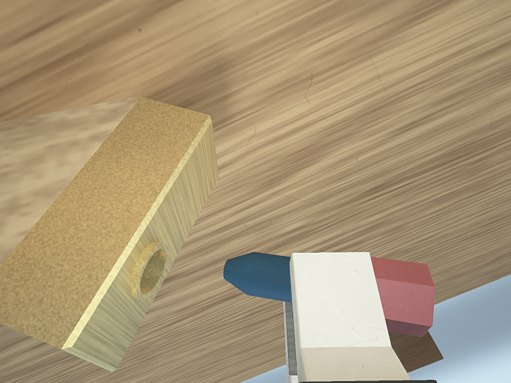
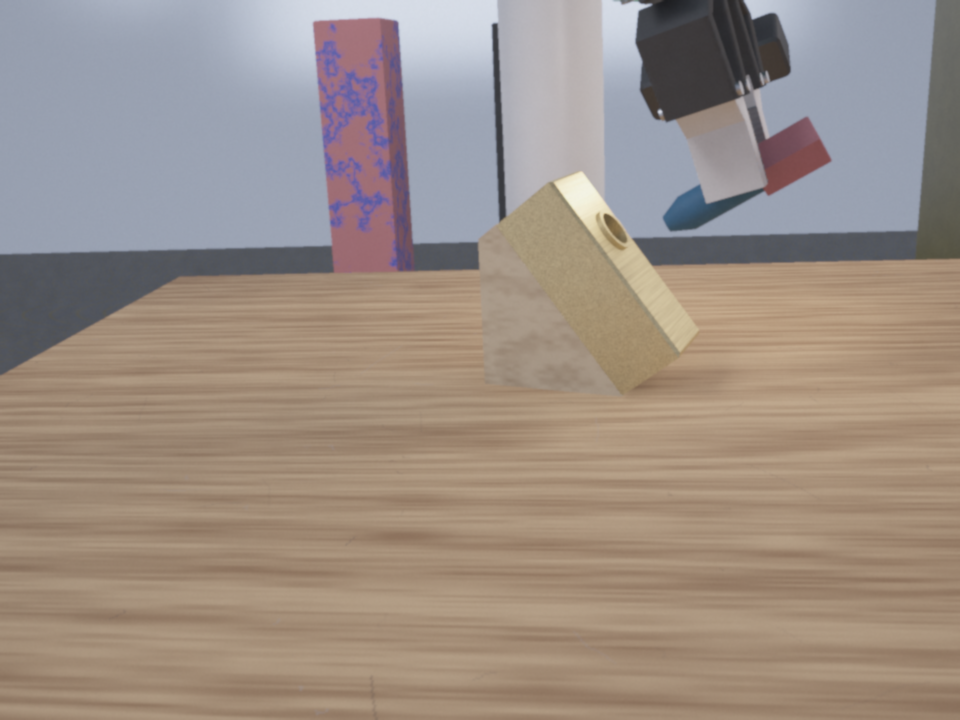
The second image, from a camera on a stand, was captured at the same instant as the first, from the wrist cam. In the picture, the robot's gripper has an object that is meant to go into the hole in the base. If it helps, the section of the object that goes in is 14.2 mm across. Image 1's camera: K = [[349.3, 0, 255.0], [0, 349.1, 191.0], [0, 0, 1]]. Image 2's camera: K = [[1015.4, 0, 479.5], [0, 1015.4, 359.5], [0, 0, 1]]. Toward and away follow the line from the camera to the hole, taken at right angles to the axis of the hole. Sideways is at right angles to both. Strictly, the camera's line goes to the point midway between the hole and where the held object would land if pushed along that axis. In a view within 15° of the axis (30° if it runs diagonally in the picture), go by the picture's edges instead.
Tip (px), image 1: (226, 269)
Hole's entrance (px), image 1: (153, 271)
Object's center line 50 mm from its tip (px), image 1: (383, 293)
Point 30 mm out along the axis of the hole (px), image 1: (242, 304)
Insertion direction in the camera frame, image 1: [-0.94, -0.29, 0.19]
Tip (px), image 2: (666, 224)
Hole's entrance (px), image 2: (615, 228)
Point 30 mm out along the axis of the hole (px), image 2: (675, 181)
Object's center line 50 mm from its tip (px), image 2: (788, 155)
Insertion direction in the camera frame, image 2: [-0.70, 0.52, 0.49]
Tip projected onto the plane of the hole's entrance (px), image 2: (627, 253)
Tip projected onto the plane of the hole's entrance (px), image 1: (174, 250)
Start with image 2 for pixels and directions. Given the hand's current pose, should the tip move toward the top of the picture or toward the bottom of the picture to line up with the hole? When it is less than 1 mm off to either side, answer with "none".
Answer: Up
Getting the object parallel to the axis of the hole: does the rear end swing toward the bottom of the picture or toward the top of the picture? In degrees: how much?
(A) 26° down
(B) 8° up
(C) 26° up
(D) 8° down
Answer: B
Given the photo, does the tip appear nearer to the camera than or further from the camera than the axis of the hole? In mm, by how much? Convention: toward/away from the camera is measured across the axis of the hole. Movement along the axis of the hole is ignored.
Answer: Nearer, 7.4 mm
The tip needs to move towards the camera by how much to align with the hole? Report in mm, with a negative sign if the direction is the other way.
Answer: -7.4
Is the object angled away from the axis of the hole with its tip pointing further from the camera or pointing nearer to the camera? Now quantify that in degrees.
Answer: Nearer, 8°
